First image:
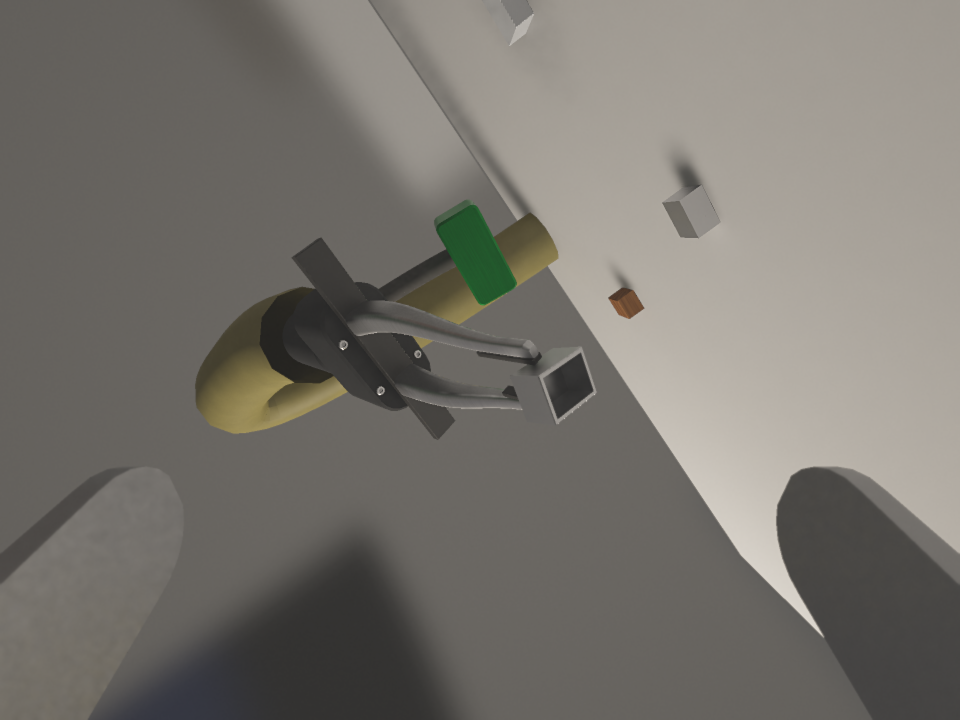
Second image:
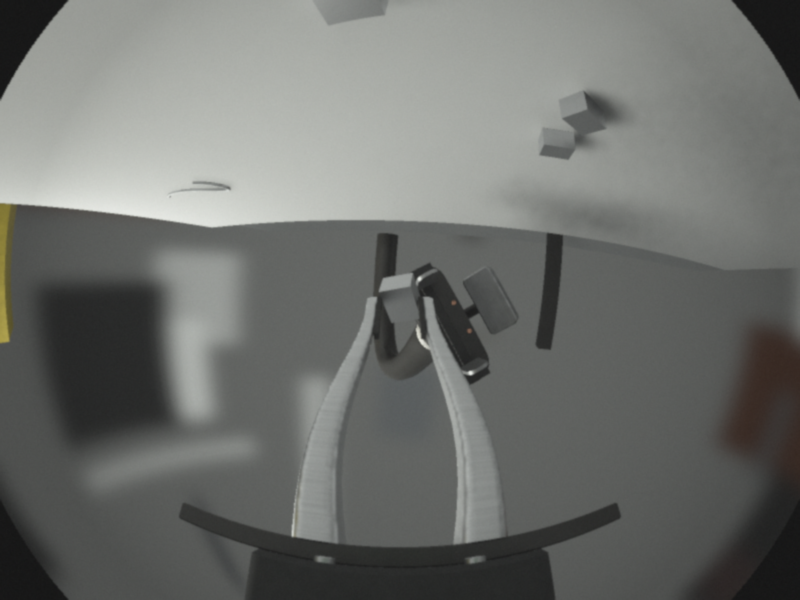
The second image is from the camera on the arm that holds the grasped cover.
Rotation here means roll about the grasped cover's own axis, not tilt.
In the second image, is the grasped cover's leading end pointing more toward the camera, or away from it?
Away
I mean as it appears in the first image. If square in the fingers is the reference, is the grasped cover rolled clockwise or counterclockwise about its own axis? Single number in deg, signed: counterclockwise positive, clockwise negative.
-17
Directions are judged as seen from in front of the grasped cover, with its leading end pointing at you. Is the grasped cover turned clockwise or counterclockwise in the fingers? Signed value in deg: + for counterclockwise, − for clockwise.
-17
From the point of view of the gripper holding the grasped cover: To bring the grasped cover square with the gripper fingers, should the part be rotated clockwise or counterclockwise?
Clockwise
